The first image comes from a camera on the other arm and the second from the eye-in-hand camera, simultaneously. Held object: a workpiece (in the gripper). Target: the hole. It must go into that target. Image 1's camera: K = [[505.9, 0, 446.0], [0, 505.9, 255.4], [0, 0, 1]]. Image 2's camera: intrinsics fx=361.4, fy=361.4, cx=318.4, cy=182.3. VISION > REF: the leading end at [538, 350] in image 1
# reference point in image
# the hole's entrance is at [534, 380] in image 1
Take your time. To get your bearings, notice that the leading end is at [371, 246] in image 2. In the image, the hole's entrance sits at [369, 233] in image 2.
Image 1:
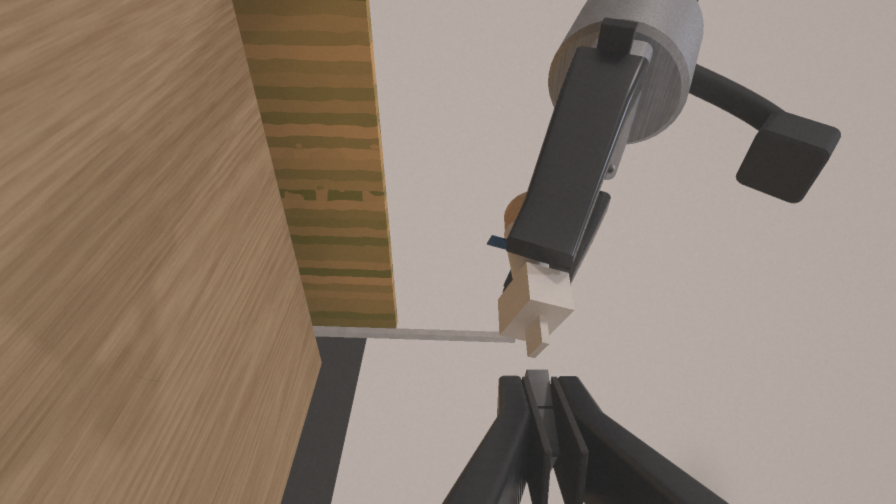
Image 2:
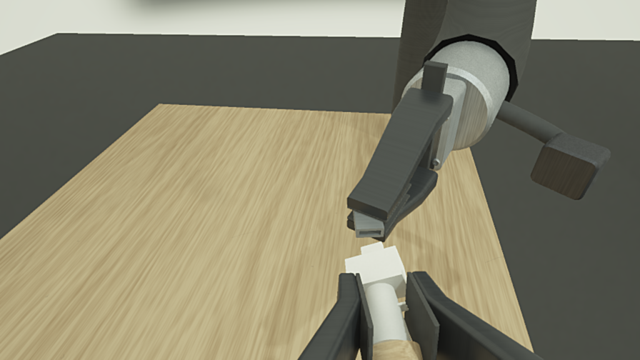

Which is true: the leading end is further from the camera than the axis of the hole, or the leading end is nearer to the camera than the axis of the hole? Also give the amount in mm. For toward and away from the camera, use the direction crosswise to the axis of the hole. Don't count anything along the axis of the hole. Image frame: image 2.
Nearer, 2.6 mm
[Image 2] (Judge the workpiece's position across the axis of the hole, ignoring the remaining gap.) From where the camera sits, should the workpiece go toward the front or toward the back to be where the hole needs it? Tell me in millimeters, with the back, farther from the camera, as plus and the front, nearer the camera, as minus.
+2.6 mm
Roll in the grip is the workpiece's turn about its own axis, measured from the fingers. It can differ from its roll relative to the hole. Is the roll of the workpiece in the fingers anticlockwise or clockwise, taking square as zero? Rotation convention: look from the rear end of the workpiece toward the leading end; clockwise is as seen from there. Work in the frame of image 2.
Anticlockwise
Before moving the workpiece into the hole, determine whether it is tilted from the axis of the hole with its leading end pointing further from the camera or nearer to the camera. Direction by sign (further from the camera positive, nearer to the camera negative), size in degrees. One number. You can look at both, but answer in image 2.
2
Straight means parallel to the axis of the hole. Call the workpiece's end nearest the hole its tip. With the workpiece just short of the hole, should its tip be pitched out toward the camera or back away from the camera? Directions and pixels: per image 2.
Out toward the camera
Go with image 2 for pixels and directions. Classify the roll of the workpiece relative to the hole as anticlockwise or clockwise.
Anticlockwise
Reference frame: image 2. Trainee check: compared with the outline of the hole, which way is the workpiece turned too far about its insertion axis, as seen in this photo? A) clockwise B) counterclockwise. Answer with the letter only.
B
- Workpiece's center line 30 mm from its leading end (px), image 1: [530, 273]
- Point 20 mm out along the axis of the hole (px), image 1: [526, 322]
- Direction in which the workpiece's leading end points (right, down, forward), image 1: [-0.03, 0.76, -0.65]
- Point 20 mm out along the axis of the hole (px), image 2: [375, 267]
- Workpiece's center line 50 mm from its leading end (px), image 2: [390, 354]
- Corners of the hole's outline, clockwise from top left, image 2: [359, 231], [381, 230], [380, 234], [359, 235]
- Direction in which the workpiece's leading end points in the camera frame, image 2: [-0.02, -0.62, 0.78]
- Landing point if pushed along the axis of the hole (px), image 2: [369, 229]
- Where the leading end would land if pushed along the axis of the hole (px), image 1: [542, 381]
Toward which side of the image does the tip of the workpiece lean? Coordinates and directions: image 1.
Left
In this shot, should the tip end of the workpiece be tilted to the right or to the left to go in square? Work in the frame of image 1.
It should be tilted to the right.
